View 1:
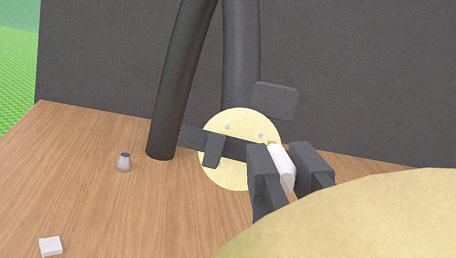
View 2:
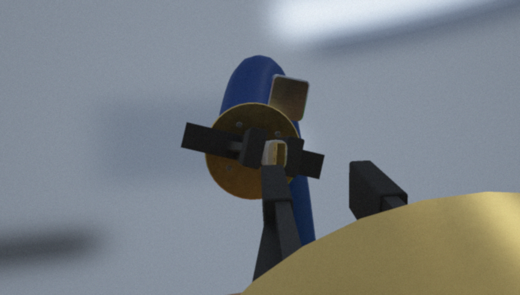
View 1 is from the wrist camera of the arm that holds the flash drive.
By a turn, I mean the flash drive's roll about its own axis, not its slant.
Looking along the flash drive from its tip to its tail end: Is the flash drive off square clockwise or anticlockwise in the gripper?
Anticlockwise
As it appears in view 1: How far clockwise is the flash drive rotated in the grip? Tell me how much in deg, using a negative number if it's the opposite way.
10
